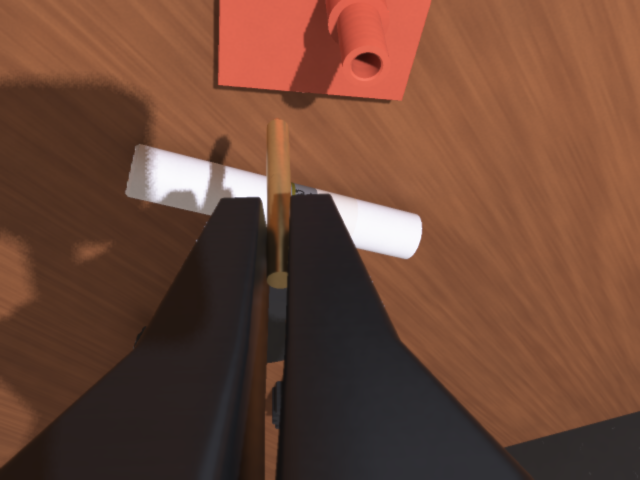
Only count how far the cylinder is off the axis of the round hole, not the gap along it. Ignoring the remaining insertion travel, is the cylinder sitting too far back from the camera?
Yes.
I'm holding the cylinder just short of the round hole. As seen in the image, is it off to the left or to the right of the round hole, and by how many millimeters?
To the left, 19.8 mm
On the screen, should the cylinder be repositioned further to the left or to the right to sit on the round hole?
It should be repositioned further to the right.
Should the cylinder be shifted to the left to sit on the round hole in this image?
No
